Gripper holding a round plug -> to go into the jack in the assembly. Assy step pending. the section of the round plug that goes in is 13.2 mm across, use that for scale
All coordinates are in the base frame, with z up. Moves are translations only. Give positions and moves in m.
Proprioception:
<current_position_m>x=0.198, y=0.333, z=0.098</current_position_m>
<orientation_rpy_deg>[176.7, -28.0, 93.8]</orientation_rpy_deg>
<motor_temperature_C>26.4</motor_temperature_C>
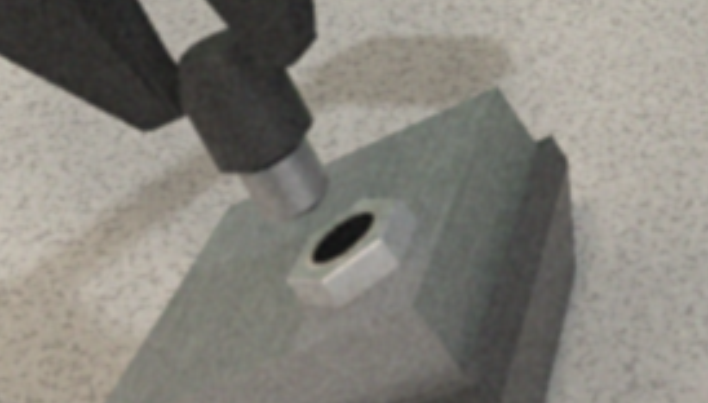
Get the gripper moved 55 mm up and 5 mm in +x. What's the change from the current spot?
x=0.005, y=0.000, z=0.055

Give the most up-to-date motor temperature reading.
26.4 C
